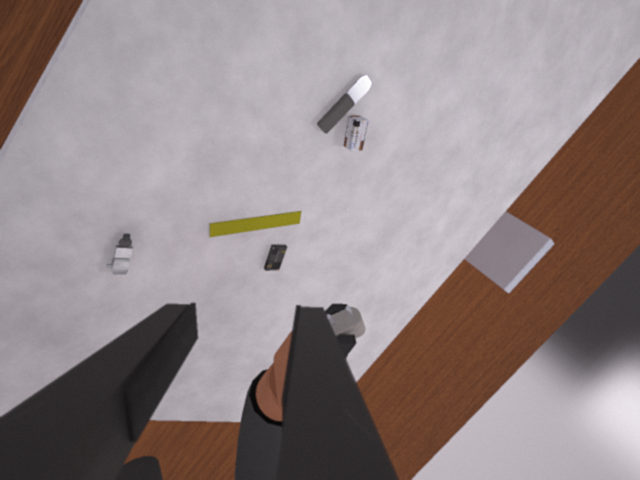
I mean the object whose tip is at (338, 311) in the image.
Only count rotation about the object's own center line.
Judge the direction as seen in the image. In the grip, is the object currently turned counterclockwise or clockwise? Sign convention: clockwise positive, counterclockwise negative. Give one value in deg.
-10
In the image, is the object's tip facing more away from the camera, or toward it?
toward
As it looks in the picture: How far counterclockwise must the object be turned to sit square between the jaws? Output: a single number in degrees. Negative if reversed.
-10
